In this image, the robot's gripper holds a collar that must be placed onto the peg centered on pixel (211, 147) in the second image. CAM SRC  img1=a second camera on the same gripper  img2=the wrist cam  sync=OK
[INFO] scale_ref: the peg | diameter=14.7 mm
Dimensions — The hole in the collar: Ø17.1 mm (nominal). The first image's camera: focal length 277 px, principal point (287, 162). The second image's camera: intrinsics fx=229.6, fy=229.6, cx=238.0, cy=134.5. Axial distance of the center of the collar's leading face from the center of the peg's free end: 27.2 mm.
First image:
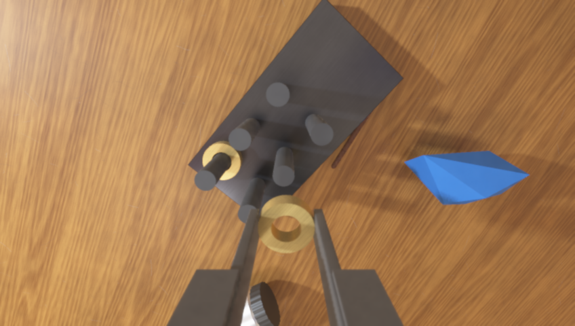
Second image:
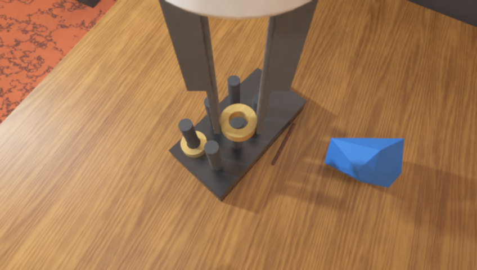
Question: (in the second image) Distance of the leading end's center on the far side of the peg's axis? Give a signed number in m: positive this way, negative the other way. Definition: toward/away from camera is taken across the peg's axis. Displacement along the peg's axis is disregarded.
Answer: 0.0060
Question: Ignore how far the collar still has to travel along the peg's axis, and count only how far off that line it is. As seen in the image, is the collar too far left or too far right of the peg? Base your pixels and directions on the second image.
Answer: Too far right
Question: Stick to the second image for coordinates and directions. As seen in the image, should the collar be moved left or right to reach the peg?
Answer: Left
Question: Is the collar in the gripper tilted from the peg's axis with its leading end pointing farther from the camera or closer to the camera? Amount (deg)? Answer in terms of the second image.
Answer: 3 deg farther
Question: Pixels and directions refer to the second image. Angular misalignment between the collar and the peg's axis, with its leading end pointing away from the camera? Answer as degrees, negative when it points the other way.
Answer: 3
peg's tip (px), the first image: (248, 214)
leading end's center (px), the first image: (286, 219)
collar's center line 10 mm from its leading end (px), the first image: (286, 228)
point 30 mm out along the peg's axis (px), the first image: (241, 236)
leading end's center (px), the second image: (238, 125)
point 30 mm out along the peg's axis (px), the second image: (207, 134)
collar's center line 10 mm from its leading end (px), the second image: (238, 120)
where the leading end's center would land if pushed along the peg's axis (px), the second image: (238, 137)
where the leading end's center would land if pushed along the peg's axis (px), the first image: (286, 200)
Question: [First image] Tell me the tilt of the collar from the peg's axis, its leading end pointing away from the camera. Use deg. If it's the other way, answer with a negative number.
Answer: -3
